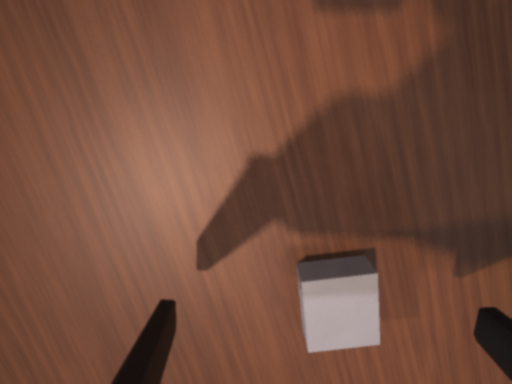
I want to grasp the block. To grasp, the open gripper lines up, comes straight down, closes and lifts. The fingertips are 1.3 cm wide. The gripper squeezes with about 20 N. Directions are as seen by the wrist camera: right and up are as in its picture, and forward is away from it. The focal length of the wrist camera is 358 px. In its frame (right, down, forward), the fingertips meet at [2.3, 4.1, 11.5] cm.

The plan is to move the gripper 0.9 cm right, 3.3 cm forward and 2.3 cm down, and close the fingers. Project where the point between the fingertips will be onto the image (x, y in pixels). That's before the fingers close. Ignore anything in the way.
[334, 346]

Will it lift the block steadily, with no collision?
No.

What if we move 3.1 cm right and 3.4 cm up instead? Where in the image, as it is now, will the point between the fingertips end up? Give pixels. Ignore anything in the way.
[424, 210]

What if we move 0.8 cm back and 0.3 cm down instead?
[332, 335]
